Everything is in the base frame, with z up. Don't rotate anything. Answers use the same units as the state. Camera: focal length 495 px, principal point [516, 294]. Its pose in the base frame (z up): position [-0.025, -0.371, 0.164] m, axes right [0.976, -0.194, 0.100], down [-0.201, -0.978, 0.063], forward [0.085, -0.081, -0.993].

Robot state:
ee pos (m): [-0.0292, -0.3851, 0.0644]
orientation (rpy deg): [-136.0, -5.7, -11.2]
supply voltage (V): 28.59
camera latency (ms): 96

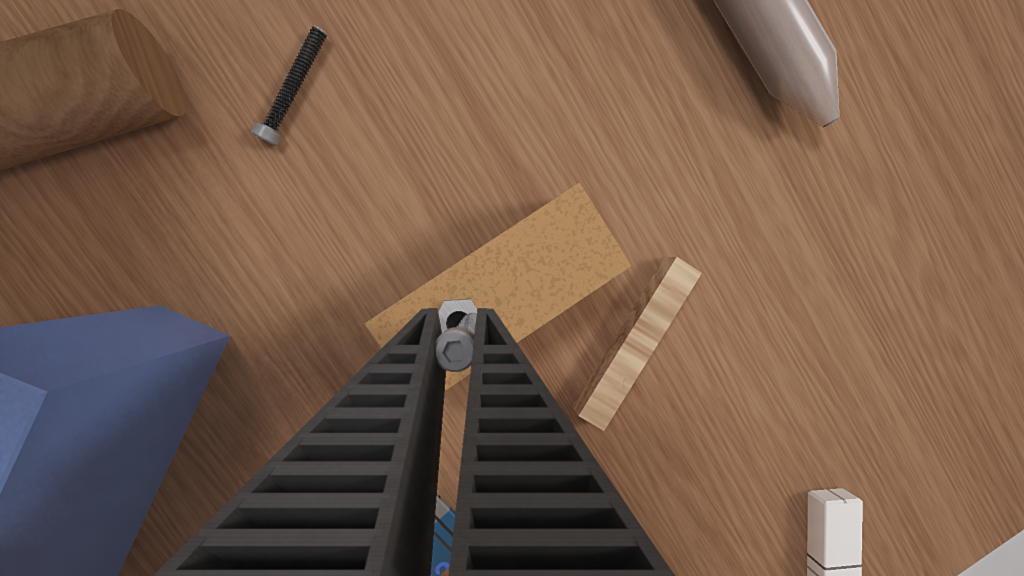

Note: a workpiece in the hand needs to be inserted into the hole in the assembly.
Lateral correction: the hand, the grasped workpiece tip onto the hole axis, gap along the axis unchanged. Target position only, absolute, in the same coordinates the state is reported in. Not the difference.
[-0.0329, -0.3849, 0.0644]
